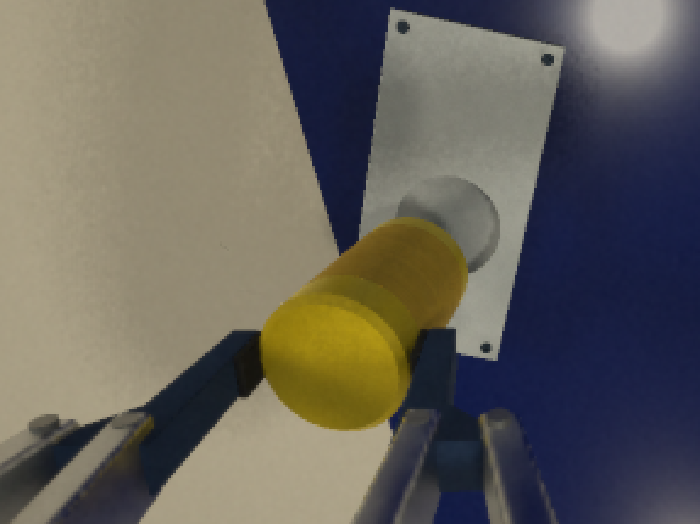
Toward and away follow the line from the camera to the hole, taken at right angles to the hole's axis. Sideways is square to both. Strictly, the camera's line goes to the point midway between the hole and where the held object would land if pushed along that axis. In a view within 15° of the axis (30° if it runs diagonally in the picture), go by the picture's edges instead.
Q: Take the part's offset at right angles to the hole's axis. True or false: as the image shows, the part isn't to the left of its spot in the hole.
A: False
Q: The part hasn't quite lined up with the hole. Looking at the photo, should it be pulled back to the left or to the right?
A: It should be pulled back to the right.
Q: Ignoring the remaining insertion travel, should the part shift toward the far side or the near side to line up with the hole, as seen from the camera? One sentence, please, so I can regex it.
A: It should shift toward the near side.
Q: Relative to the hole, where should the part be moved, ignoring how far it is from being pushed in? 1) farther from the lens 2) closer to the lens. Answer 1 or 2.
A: 2
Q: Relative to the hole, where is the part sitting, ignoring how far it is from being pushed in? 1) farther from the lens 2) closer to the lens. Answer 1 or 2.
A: 1
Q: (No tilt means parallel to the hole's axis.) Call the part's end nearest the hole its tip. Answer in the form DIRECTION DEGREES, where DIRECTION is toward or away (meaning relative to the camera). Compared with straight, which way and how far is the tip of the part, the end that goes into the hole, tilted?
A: toward 6
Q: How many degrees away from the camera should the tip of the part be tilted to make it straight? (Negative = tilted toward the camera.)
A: 6°
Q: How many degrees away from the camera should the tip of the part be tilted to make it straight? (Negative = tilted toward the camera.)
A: 6°
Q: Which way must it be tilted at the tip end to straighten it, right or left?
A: left
